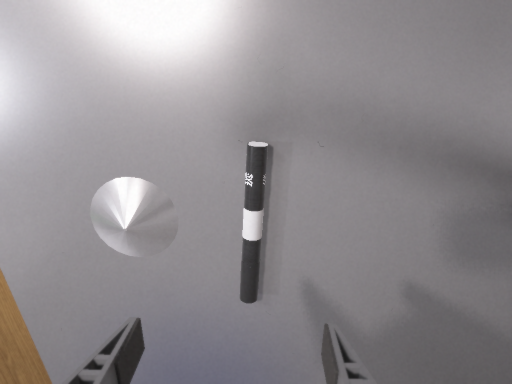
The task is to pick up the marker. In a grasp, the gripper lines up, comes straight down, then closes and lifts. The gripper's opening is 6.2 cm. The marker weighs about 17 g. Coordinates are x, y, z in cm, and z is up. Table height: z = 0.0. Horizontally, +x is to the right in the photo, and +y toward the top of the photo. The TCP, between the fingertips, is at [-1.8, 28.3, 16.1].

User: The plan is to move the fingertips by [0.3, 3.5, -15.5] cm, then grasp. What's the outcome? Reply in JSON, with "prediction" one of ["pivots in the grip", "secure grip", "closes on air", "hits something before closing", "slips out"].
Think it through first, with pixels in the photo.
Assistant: Open fingertips: [213, 137] and [296, 139]
Their height above the table: 0.6 cm
Way in: clear.
The fingers overlap it by 1.0 cm from their tips.
Width at the pads: 1.5 cm
Once gripped, the pads press on it head-on.
Weight: about 17 g
Center of mass: [252, 228], 7.0 cm horizontally from the middle of where it's gripped
The pads can hold that.
Answer: {"prediction": "secure grip"}

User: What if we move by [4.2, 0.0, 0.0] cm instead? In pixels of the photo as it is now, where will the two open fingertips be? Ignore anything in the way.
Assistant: [262, 336] and [445, 341]

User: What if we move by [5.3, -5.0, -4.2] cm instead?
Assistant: [285, 349] and [407, 353]

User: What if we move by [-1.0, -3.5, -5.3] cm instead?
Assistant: [167, 308] and [283, 311]

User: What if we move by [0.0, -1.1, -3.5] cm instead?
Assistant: [172, 293] and [308, 296]

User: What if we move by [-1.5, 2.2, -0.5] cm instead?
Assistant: [96, 270] and [280, 275]

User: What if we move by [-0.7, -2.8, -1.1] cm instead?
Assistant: [143, 365] and [295, 370]

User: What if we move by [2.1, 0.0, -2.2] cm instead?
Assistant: [212, 293] and [366, 297]
